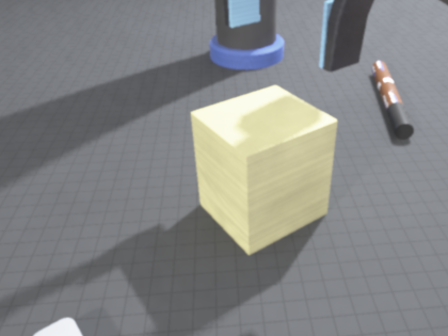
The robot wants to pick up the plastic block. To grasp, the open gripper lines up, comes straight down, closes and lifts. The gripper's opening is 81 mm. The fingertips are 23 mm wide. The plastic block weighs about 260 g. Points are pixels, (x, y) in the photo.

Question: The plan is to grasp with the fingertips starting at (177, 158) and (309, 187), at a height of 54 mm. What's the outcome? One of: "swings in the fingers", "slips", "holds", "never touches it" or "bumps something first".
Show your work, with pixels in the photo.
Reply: Way in: clear.
The fingers overlap it by 19 mm from their tips.
They meet a corner or a slope.
That's too steep for friction to hold.
Answer: slips
